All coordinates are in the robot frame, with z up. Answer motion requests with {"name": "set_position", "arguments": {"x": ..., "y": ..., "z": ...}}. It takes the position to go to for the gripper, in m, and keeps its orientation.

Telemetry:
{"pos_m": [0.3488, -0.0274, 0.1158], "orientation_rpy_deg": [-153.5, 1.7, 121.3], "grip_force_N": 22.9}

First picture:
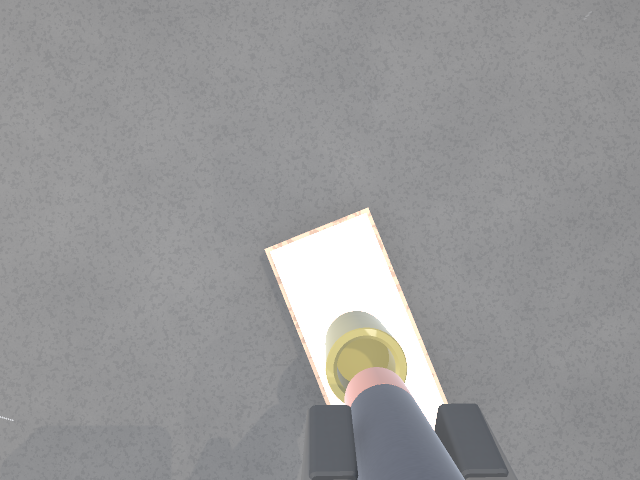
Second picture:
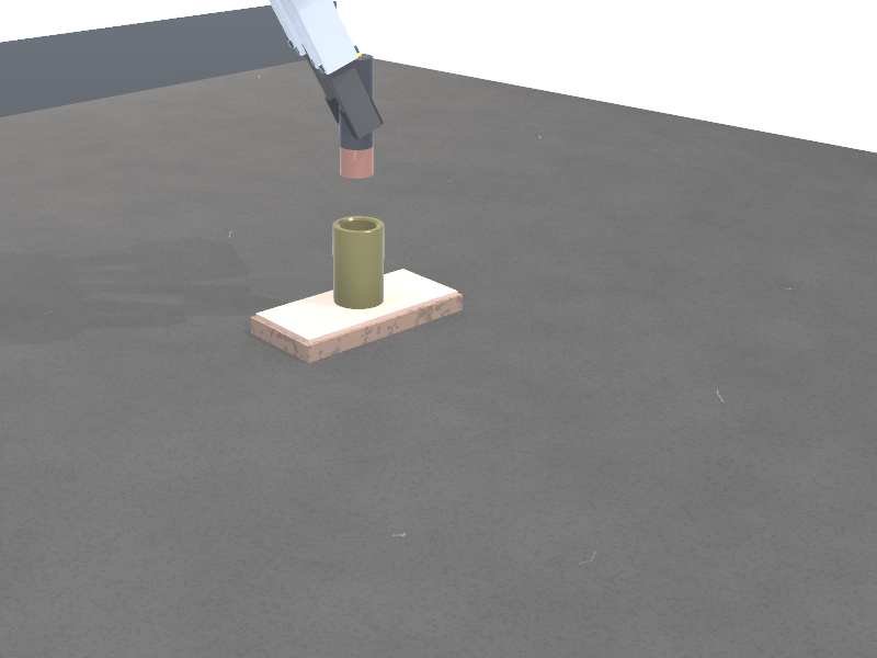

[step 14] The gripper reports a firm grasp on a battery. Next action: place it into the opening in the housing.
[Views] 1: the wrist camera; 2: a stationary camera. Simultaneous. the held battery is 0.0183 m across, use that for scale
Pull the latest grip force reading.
22.9 N
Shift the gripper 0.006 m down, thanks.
{"name": "set_position", "arguments": {"x": 0.3488, "y": -0.0274, "z": 0.1098}}
